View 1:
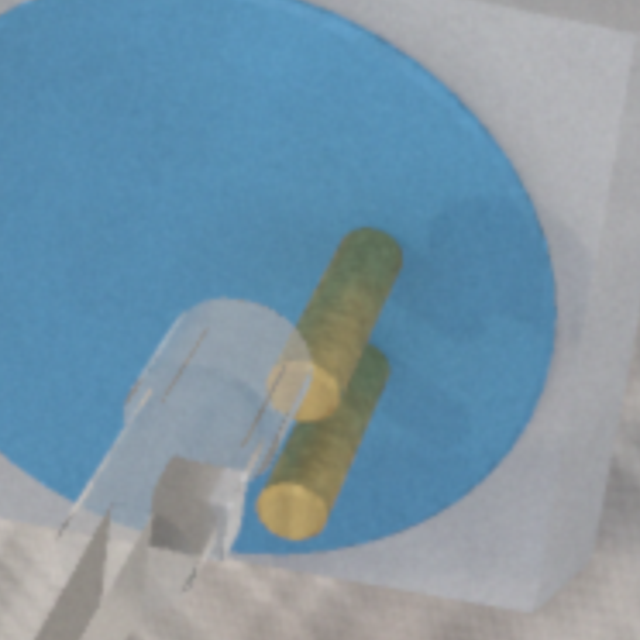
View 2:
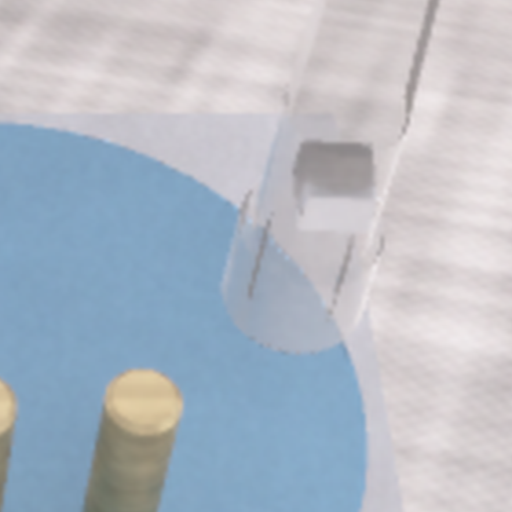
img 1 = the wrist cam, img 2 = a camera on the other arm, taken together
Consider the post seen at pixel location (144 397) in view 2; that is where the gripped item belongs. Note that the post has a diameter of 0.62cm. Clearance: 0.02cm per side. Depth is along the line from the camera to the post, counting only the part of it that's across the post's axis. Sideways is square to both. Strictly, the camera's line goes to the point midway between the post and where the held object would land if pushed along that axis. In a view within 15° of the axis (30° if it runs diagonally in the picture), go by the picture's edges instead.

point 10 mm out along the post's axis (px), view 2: [160, 325]
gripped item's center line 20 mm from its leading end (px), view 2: [339, 134]
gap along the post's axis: 10 mm
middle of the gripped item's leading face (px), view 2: [291, 296]
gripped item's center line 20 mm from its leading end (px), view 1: [144, 527]
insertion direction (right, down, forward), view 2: [-0.15, 0.57, 0.81]
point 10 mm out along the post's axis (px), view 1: [263, 469]
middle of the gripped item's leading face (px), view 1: [241, 357]
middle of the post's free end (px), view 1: [300, 395]
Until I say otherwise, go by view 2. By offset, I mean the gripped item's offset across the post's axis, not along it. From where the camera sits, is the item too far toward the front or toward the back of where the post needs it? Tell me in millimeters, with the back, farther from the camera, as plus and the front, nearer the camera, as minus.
+5 mm
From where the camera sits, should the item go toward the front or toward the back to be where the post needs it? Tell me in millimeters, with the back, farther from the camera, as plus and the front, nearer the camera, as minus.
-5 mm
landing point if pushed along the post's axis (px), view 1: [281, 287]
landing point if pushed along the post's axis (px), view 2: [271, 370]
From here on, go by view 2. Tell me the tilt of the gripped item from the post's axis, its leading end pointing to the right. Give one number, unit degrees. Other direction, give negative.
0
